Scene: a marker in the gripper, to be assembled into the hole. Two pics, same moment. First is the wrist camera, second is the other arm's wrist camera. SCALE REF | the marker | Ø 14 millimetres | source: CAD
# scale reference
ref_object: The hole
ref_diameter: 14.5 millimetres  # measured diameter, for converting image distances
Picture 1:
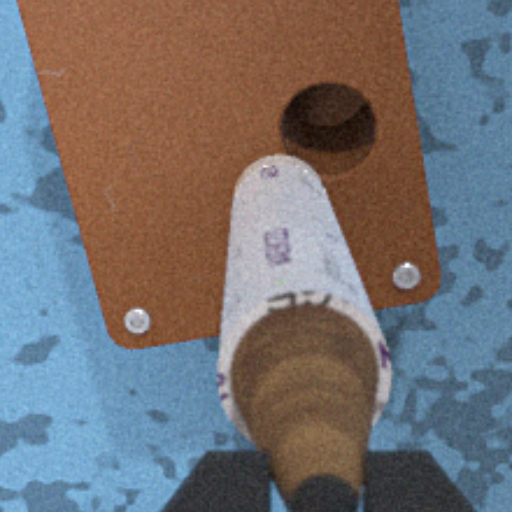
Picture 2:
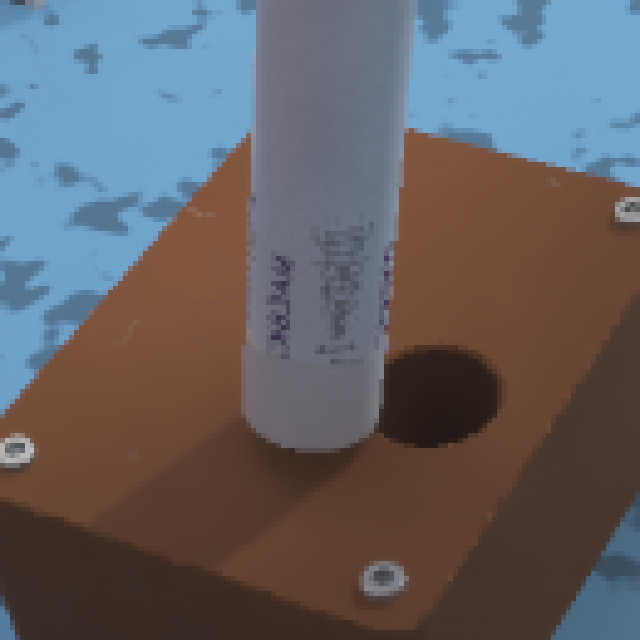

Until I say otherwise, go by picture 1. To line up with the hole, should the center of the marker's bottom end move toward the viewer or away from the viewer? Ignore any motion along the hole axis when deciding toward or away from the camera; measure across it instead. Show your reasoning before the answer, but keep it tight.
Picture 1: leading end at (279, 199), hole at (328, 131)
Picture 2: leading end at (311, 416), hole at (431, 394)
Let g be the gap along the axis, d the offset away from picture 1's camera, and s the offset to the right in picture 1
s ≈ -7.3 mm
In picture 1 it looks 9.9 mm out along the axis: 0.3 g + 0.95 d + 0.07 s = 9.9
In picture 2 it looks -1.1 mm out along the axis: 0.72 g - 0.51 d - 0.46 s = -1.1
Solving: g = 1.3 mm, d = 10.6 mm
So: Toward
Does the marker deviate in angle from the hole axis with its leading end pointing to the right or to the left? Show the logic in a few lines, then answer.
Leading end at (279, 199)
50 mm back along its center line: (290, 275)
If it were straight, that would be at (269, 356)
The difference has a component of 20.8 px to the right
At about 9.03 px/mm, that's 20.8 / 9.03 = 2.3 mm
Its rear end leans asin(2.3 / 50) = 3° that way, so its leading end points to the left
So: Left
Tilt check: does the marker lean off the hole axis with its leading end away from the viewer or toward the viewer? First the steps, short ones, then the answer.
Leading end at (279, 199)
50 mm back along its center line: (290, 275)
If it were straight, that would be at (269, 356)
The difference has a component of 77.5 px toward the viewer
At about 8.13 px/mm, that's 77.5 / 8.13 = 9.5 mm
Its rear end leans asin(9.5 / 50) = 11° that way, so its leading end points away from the viewer
So: Away
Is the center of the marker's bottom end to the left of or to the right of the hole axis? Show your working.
Leading end at (279, 199), hole at (328, 131)
Gap along the axis ≈ 1.3 mm
Pushed straight in, it lands at (279, 196)
Its miss has a component of 48.4 px to the left
Scale that way ≈ 6.6 px/mm
Offset = 48.4 / 6.6 = 7.3 mm
So: Left
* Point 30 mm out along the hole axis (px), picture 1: (332, 202)
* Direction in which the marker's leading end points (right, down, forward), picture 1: [-0.05, -0.17, 0.98]
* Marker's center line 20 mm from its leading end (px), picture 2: (321, 250)
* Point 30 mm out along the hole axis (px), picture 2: (409, 159)
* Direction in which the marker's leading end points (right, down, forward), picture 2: [-0.07, 0.73, 0.68]
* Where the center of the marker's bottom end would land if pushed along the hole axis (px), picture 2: (312, 425)
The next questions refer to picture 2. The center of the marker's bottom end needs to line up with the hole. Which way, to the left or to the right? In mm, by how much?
Right, 12.6 mm
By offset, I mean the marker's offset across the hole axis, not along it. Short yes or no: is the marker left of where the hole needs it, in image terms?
Yes
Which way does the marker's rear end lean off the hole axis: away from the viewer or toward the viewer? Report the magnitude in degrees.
Away, 6°
